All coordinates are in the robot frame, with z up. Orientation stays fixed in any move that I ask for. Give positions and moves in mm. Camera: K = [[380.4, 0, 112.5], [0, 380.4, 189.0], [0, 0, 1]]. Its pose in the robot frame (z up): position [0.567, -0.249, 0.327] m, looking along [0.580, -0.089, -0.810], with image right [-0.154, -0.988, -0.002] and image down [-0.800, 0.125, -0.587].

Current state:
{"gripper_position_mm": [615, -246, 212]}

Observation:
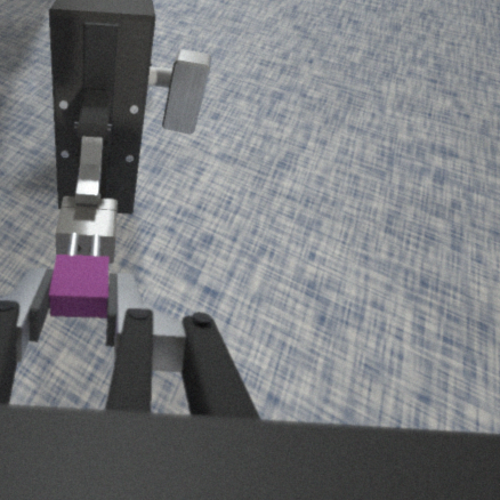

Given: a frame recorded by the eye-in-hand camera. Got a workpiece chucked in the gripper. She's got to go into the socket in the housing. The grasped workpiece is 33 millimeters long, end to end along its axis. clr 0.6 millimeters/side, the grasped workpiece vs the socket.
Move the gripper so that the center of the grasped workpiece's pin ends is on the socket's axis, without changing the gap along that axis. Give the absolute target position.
[611, -244, 197]
